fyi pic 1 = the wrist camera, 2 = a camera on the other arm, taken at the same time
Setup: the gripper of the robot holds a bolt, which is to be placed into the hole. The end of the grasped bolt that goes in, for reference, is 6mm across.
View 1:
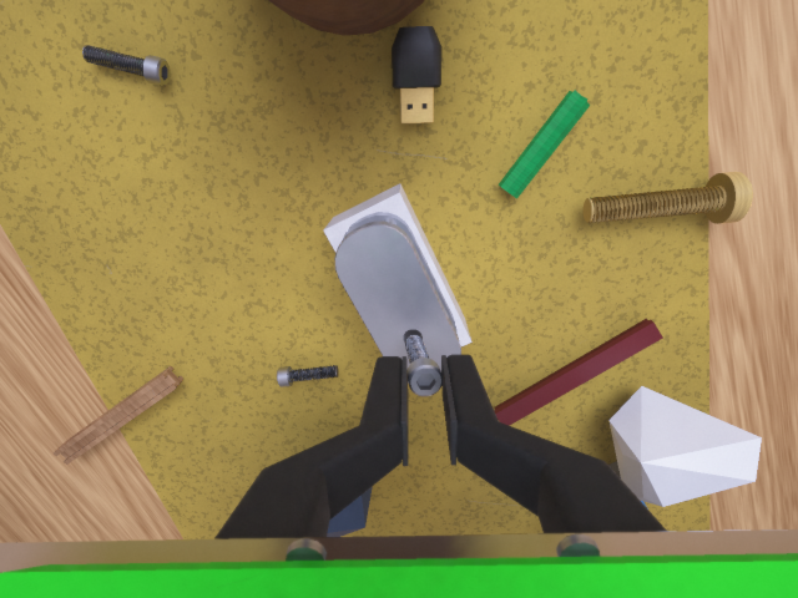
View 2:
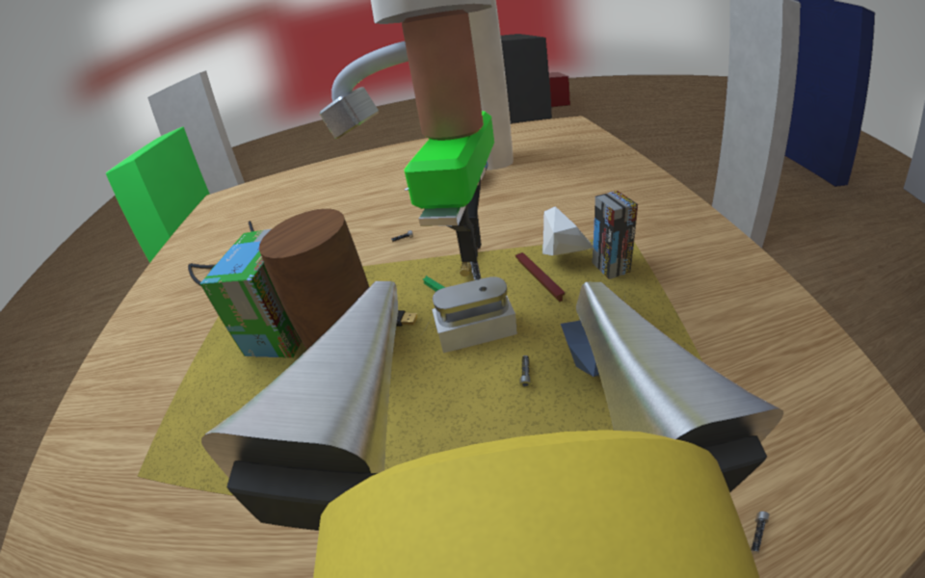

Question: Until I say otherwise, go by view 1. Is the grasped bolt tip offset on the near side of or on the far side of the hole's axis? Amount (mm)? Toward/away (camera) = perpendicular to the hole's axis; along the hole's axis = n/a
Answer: 3.3 mm to the near side
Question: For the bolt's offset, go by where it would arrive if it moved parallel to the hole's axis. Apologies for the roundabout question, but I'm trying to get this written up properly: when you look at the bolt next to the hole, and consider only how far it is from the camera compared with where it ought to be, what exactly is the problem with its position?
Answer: It's too close to the camera
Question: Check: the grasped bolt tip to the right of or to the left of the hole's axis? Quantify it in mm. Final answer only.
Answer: 0.3 mm right
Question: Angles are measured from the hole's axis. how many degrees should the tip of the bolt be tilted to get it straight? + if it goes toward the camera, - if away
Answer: +5°
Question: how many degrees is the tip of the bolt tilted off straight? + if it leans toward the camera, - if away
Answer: -5°
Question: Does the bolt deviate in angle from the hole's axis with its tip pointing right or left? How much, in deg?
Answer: 6° left
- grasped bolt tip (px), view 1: (414, 343)
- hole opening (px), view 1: (412, 338)
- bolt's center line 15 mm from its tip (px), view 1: (420, 362)
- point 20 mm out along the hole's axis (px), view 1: (413, 367)
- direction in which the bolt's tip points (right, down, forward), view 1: [-0.08, -0.28, 0.96]
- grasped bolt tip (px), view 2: (477, 278)
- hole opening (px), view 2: (483, 289)
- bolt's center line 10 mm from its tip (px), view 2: (475, 267)
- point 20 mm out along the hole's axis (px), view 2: (480, 269)
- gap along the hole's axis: 10.3 mm
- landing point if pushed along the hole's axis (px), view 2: (479, 288)
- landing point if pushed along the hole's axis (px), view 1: (413, 329)
